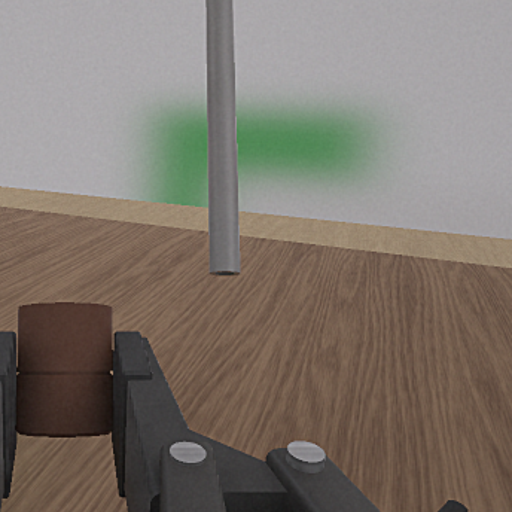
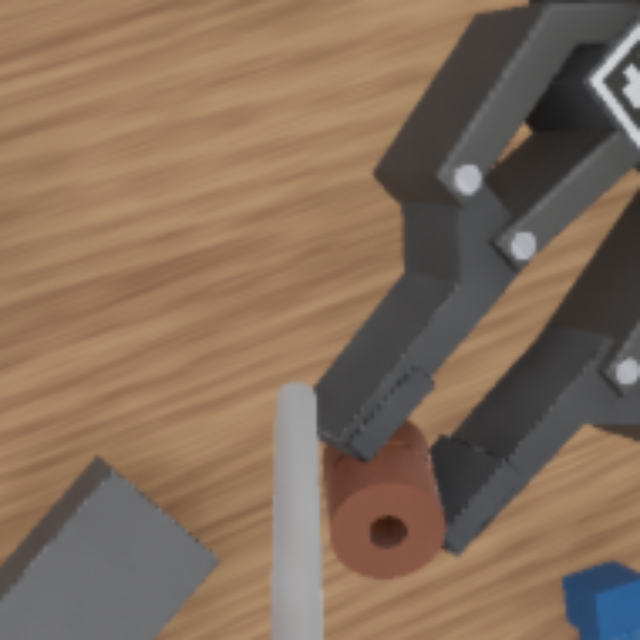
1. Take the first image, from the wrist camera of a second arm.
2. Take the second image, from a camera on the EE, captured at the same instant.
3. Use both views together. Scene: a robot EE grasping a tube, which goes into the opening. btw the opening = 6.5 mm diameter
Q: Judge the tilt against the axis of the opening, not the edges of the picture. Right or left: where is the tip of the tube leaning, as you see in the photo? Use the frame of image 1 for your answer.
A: left

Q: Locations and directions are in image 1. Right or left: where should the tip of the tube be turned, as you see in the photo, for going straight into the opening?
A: right

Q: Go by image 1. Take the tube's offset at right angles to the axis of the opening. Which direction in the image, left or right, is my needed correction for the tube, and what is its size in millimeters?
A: Left, 32.0 mm

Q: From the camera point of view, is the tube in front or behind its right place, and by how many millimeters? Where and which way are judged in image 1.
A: In front, 3.0 mm

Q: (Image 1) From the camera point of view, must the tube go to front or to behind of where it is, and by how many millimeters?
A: To behind, 3.0 mm
